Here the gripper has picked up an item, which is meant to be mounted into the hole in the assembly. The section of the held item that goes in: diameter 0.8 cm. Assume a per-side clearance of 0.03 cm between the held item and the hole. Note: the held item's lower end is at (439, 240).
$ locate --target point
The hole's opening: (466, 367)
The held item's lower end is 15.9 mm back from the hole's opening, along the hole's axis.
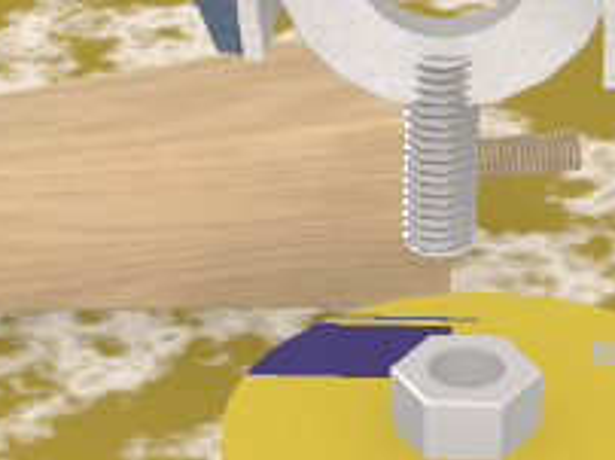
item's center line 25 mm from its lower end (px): (444, 20)
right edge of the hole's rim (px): (505, 368)
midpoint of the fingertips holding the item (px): (442, 32)
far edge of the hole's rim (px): (466, 347)
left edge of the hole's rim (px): (427, 367)
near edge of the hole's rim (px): (465, 388)
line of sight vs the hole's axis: 59°
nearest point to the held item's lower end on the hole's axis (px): (470, 240)
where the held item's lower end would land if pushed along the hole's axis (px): (436, 368)
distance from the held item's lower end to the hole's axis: 3.3 mm
